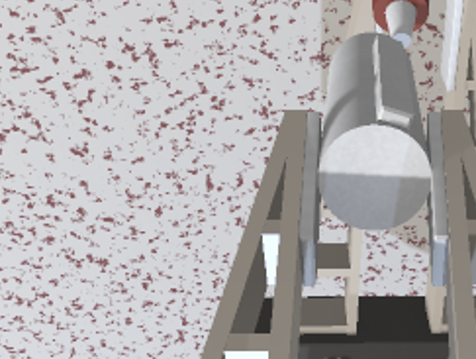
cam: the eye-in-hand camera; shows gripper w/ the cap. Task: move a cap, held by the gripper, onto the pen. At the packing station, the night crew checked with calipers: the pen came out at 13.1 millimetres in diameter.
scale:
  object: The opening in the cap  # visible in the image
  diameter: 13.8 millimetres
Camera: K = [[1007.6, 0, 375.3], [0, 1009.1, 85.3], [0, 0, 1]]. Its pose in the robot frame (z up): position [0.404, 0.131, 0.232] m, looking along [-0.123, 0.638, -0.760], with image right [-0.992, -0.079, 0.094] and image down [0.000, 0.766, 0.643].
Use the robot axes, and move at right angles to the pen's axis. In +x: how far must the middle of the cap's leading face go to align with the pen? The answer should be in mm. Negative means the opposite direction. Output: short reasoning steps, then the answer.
Move right ≈ 6.2 mm, along [-0.99, -0.10, 0.09]
Move away from the camera ≈ 0.4 mm, along [-0.10, 0.99, -0.04]
x: 6.2 × -0.99 + 0.4 × -0.1 = -6.2 mm
=> -6.2

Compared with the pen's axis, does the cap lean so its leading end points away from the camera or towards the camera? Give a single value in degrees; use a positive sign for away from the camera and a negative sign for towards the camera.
+26

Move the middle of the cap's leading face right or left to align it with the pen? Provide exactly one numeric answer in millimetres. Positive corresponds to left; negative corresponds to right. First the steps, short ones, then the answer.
Leading end at (370, 72), pen at (401, 40)
Gap along the axis ≈ 10.0 mm
Pushed straight on, it lands at (371, 39)
Its miss has a component of 30.5 px left
Scale that way ≈ 4.9 px/mm
Offset = 30.5 / 4.9 = 6.2 mm
=> -6.2

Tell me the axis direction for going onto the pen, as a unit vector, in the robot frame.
[-0.09, -0.05, -0.99]

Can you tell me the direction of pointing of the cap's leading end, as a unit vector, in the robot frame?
[-0.10, 0.39, -0.91]

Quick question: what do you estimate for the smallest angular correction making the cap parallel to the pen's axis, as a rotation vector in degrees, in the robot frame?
[-26, -1, 2]

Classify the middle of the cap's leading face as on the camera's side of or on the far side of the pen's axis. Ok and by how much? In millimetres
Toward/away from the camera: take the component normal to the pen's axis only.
camera's side, 0.4 mm

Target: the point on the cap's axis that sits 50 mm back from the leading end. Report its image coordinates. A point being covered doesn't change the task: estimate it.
(374, 165)

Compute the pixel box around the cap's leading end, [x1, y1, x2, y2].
[329, 31, 412, 111]

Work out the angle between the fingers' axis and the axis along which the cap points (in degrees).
26°

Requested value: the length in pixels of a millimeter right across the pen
4.9

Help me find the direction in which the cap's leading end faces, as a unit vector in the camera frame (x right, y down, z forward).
[-0.01, -0.29, 0.96]
